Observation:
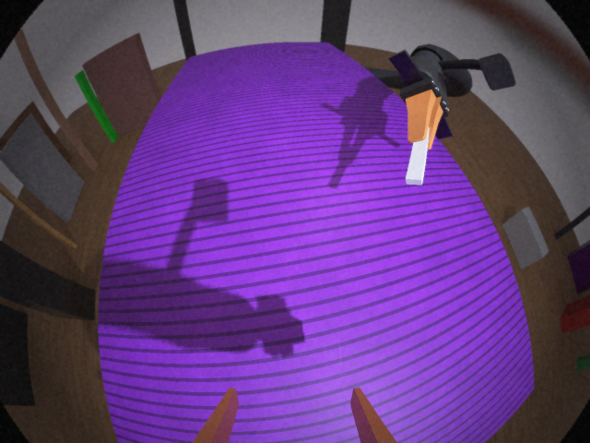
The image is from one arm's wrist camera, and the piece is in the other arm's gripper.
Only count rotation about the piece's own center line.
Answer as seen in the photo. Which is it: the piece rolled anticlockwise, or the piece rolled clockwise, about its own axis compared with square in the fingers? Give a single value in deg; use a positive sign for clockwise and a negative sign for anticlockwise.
17
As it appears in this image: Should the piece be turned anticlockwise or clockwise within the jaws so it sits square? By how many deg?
Anticlockwise, 17°
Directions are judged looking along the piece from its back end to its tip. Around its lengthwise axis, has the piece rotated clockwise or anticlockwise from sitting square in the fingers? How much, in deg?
Anticlockwise, 17°
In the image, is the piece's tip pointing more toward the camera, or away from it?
Toward
